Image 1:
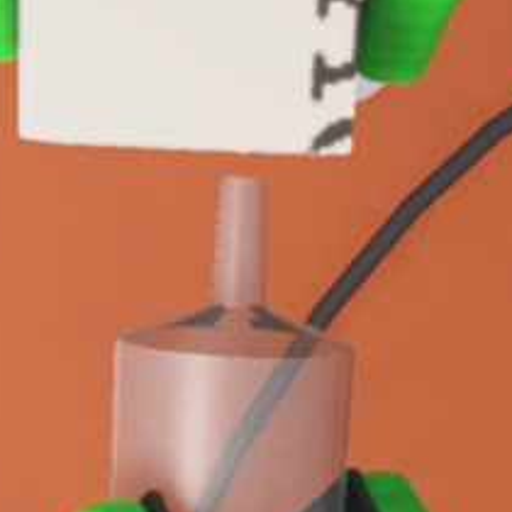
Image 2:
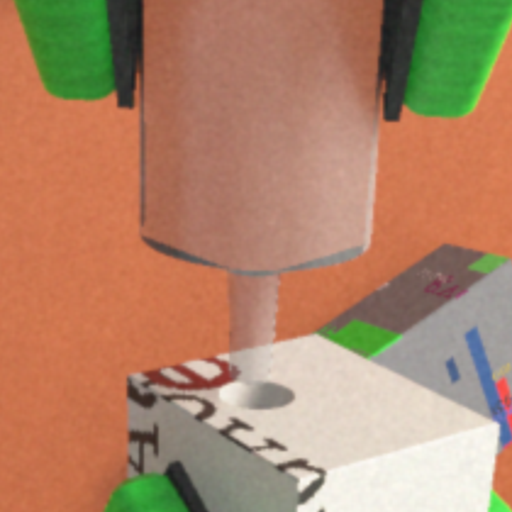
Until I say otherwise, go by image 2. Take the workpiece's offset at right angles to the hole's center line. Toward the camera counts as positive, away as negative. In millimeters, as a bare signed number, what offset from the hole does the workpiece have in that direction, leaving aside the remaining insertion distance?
1
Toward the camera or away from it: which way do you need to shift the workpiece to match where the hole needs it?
Away
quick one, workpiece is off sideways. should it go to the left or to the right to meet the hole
to the right
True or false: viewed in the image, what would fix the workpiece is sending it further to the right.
True
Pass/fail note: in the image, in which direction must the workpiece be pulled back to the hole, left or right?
Right
